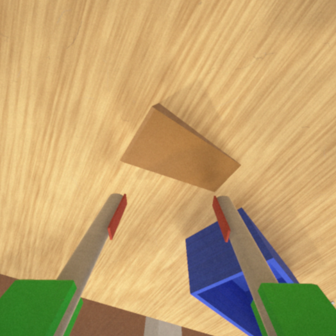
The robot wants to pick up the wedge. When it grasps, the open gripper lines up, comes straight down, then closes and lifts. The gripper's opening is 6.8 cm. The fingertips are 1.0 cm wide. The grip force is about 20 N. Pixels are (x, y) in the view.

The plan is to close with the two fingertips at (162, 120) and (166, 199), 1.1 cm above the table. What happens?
A finger hits the wedge on the way in.
